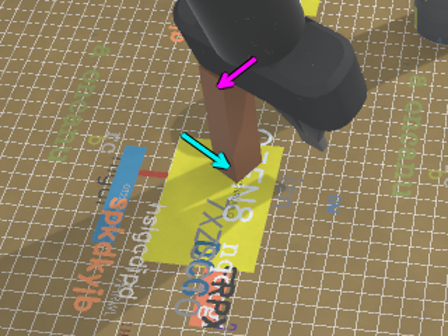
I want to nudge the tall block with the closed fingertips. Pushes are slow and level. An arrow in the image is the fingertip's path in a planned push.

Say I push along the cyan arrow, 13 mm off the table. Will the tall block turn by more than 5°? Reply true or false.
true
